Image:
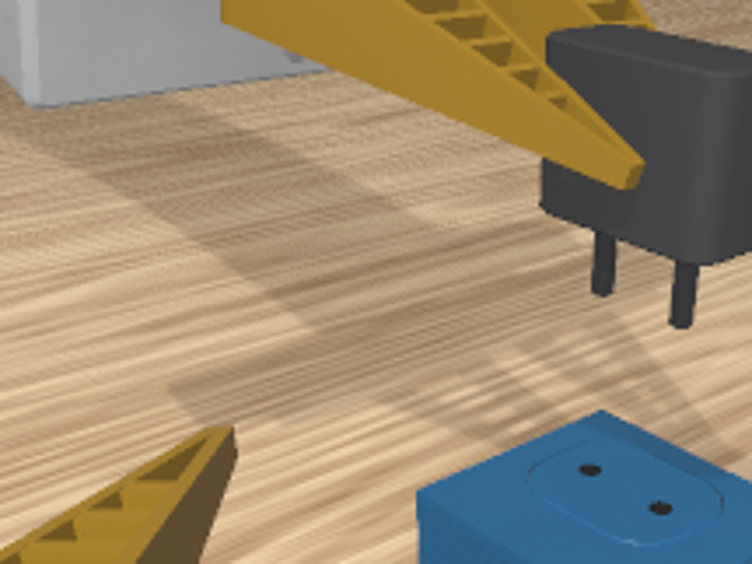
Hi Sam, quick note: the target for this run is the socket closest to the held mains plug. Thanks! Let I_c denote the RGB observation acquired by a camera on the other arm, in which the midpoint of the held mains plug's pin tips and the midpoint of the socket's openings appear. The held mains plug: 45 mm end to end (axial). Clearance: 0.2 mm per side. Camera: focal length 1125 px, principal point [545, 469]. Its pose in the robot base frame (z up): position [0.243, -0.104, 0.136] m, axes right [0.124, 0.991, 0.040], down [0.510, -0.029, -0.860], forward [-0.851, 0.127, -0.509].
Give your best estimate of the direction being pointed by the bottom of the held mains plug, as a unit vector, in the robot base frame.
[0.00, 0.00, -1.00]
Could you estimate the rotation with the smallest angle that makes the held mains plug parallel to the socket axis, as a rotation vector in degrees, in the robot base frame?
[0, 0, 0]
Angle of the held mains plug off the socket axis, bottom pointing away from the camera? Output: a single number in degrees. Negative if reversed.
0
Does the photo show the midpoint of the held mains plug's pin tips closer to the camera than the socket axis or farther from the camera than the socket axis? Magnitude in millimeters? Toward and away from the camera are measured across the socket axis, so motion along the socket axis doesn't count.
0.0 mm
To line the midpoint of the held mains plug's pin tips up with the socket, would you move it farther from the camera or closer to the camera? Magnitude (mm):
0.0 mm
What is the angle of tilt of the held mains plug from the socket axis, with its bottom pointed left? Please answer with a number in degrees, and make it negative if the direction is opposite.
0
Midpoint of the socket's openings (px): [624, 488]
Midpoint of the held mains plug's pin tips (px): [640, 309]
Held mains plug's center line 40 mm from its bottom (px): [661, 80]
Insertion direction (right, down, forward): [-0.04, 0.86, 0.51]
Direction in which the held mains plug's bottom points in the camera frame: [-0.04, 0.86, 0.51]
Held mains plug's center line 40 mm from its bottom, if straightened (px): [660, 80]
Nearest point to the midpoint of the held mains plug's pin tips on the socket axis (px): [640, 309]
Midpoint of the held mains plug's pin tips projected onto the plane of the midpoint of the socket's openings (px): [624, 488]
